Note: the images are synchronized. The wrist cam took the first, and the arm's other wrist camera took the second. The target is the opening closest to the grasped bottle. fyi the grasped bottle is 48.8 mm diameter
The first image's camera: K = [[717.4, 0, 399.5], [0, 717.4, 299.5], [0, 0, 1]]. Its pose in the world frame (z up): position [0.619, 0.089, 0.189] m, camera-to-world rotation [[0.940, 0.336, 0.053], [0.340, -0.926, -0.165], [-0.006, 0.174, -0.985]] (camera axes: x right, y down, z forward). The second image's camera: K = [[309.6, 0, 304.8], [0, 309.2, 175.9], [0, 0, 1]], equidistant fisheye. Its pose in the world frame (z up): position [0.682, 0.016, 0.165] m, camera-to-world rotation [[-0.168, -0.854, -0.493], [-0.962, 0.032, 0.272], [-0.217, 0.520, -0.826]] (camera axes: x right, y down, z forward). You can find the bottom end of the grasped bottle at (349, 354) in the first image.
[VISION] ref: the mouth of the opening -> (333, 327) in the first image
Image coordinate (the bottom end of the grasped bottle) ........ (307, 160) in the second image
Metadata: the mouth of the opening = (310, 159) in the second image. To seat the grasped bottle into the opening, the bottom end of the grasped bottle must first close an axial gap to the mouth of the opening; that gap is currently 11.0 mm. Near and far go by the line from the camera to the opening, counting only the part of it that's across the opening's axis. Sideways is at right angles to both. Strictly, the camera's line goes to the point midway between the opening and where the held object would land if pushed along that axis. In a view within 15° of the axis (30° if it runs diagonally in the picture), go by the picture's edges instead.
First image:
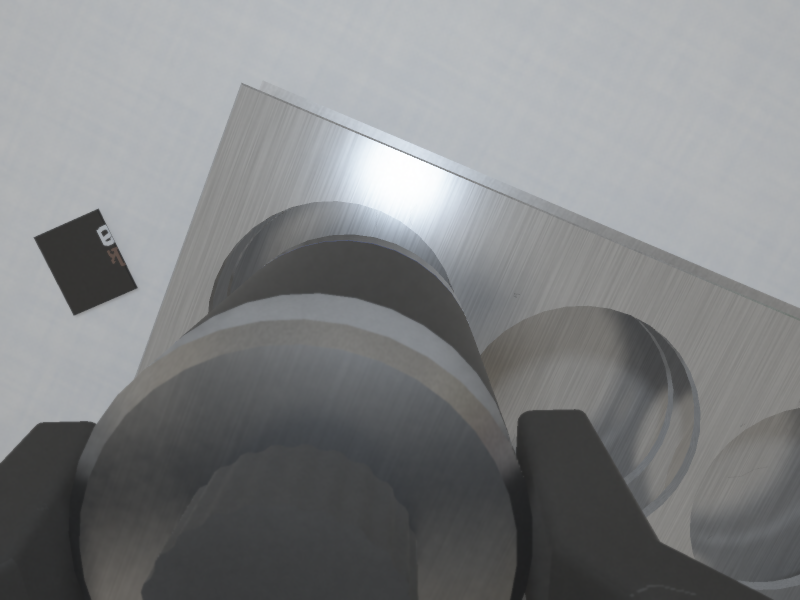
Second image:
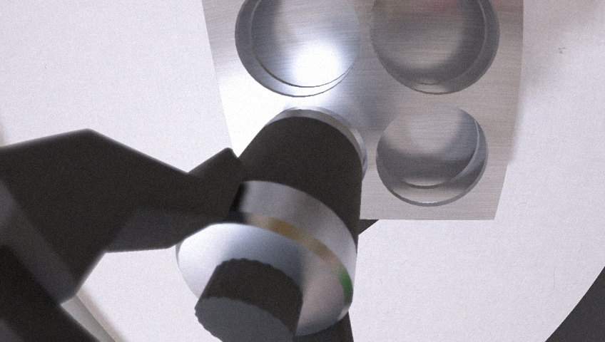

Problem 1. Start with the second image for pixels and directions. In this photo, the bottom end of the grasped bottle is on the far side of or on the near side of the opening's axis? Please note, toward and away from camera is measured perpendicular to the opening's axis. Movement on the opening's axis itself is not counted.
Near side

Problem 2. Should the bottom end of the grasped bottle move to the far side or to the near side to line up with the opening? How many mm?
Far side, 5.2 mm

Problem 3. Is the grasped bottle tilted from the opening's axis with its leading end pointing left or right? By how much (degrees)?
Left, 1 degree

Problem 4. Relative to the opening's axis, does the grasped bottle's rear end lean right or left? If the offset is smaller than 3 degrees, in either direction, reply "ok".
ok

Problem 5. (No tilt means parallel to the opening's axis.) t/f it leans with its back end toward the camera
true

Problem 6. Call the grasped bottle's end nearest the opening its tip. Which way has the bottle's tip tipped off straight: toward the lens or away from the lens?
Away from the lens, by 2°.
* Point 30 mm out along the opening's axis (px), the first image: (316, 364)
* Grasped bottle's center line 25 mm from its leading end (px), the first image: (338, 397)
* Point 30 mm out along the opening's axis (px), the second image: (295, 195)
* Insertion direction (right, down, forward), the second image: [0.22, -0.52, 0.83]
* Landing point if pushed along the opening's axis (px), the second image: (312, 149)
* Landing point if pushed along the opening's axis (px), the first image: (353, 341)
